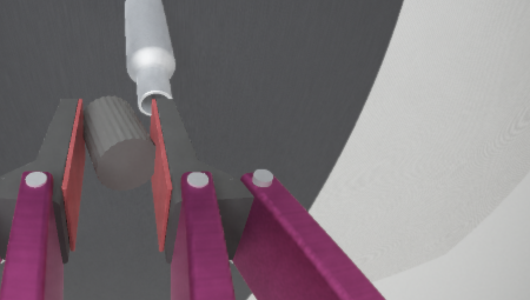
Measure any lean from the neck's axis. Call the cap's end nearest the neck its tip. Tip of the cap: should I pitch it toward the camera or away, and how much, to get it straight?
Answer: Toward, 13°

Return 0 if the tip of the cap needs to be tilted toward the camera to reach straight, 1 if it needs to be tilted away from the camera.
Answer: 0

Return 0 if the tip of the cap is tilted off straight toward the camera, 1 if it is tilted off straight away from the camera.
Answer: 1

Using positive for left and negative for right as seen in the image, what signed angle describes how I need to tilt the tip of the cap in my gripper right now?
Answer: -17°

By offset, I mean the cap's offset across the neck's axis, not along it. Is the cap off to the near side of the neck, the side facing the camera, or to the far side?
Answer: near

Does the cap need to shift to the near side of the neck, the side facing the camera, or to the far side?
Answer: far

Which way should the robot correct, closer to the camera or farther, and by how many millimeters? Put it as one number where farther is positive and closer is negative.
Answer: +2 mm

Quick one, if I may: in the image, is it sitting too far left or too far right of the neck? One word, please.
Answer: left

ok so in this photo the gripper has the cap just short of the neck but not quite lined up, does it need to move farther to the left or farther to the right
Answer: farther to the right
